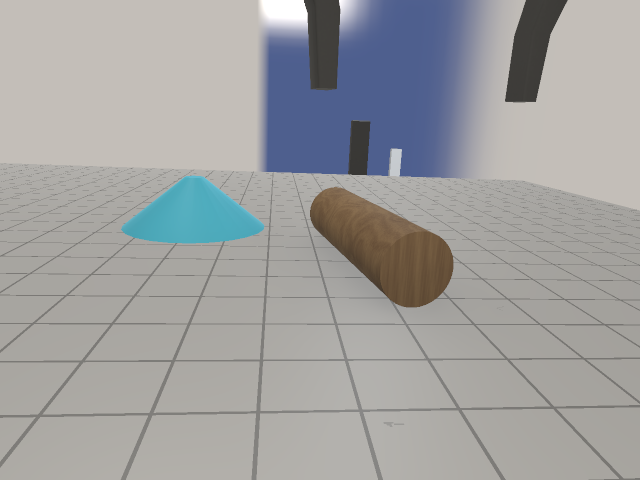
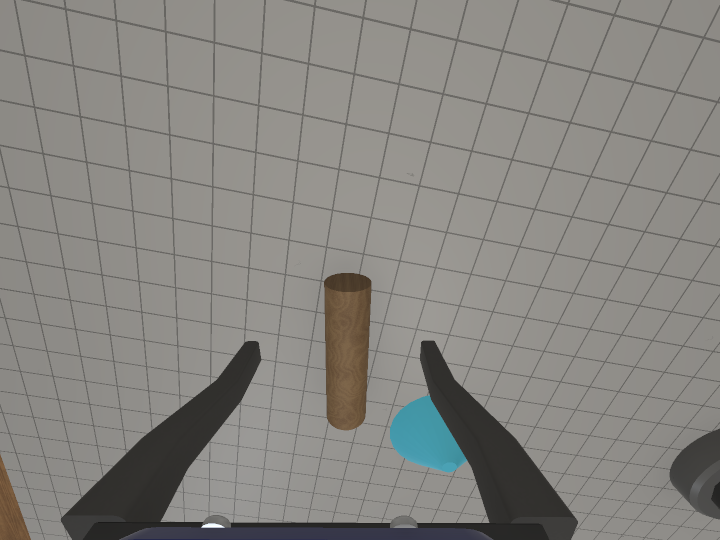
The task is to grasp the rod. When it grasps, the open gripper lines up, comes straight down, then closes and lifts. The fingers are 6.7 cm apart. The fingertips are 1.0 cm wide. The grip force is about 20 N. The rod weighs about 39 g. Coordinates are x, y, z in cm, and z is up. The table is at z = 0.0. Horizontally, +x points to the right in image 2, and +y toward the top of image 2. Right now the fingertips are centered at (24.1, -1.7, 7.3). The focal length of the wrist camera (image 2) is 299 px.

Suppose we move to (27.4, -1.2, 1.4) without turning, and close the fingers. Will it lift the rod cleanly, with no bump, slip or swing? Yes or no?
No

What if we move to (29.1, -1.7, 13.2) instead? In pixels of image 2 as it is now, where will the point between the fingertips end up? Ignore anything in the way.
(539, 511)

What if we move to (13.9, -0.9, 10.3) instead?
(12, 386)

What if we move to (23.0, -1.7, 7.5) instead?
(313, 354)

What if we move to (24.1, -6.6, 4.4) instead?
(345, 390)

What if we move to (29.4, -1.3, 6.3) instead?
(460, 330)

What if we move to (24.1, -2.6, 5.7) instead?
(342, 345)

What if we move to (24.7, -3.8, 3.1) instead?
(356, 335)

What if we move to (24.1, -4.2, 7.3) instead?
(341, 397)
